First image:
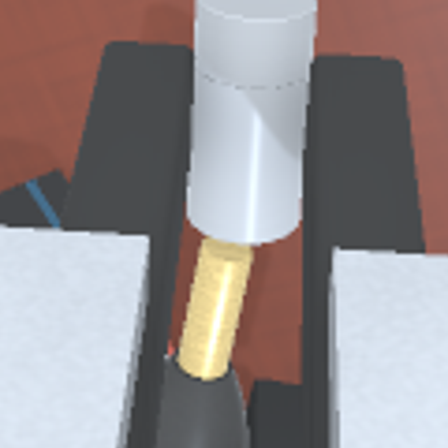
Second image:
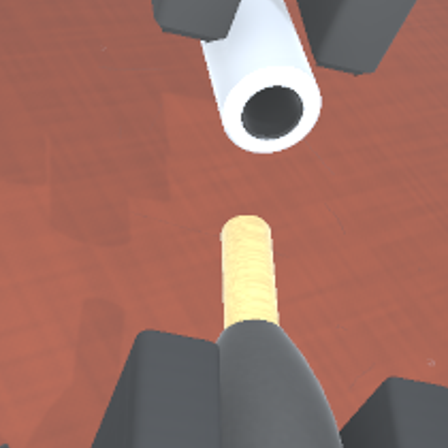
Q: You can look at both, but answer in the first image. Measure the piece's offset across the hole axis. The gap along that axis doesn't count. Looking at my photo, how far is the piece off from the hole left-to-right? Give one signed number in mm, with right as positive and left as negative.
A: -1.4 mm
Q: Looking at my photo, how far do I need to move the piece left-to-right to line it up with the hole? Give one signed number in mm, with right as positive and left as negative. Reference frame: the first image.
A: +1.4 mm
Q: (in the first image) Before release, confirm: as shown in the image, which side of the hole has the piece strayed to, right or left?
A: Left
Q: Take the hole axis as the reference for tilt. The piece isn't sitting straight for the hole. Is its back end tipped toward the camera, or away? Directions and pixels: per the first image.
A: Away
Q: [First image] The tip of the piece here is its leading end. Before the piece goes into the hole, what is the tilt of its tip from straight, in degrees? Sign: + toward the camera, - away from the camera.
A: +3°
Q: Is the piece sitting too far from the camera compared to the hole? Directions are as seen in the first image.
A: Yes
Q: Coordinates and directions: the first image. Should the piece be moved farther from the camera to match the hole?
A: No
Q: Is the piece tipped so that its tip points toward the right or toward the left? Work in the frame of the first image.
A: Its tip points toward the right.
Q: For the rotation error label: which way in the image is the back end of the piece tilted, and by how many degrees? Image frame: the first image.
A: Left, 8°
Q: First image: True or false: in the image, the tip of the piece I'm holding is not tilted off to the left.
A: True
